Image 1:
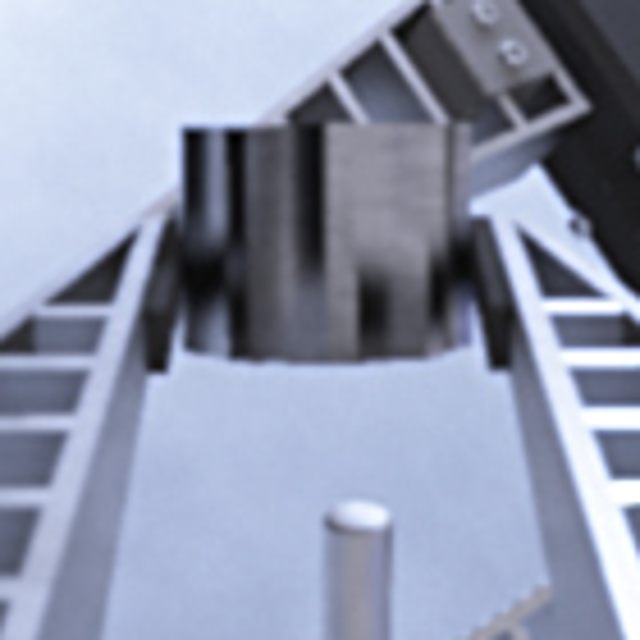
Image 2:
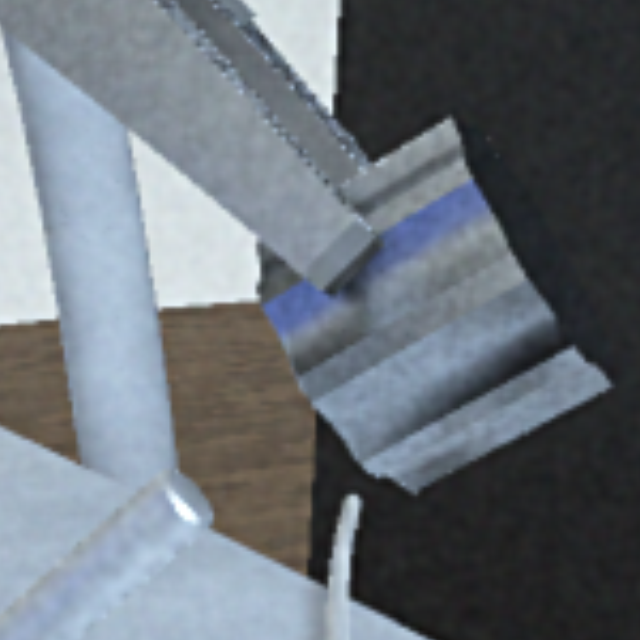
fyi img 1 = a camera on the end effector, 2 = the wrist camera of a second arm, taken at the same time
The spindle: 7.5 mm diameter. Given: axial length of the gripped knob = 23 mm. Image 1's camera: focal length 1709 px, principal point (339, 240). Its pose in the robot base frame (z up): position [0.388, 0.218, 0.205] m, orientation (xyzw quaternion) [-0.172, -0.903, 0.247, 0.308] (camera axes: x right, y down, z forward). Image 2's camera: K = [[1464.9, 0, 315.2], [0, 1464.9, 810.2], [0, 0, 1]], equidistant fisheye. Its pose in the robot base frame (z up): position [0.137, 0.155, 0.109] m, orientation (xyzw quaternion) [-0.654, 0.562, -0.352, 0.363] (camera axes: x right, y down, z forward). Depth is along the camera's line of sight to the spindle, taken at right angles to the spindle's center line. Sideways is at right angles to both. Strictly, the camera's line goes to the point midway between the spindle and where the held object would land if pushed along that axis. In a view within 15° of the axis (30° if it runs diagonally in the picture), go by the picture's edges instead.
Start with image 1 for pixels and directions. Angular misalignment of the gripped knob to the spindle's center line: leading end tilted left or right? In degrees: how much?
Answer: 0°
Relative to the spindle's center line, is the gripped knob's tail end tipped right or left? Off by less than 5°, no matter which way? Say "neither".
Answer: neither
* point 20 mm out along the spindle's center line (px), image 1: (356, 334)
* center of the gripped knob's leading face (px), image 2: (341, 362)
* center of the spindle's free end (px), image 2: (190, 495)
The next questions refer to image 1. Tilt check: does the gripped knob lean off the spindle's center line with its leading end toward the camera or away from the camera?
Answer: toward
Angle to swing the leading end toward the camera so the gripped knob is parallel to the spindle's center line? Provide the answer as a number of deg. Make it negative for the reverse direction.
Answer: -10
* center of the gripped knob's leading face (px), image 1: (326, 347)
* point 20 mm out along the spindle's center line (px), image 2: (341, 368)
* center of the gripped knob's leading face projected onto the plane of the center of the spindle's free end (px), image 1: (327, 526)
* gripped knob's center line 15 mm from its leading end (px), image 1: (325, 199)
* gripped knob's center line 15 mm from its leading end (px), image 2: (471, 286)
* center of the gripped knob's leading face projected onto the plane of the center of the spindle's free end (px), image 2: (197, 482)
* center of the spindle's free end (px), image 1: (356, 515)
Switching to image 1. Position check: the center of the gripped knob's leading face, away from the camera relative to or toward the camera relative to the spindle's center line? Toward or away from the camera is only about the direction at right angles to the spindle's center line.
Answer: toward
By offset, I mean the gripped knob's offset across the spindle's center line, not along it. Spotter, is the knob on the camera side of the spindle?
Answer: Yes
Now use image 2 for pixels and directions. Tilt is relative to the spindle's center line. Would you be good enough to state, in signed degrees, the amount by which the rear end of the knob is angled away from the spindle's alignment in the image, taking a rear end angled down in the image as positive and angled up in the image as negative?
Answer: +8°
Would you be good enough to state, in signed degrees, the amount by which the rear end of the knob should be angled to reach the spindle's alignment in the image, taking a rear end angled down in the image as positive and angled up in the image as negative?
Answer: -8°
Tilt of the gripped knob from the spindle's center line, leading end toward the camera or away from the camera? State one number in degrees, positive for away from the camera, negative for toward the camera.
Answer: 6
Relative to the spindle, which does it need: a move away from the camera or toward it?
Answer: toward
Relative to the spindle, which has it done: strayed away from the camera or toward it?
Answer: away
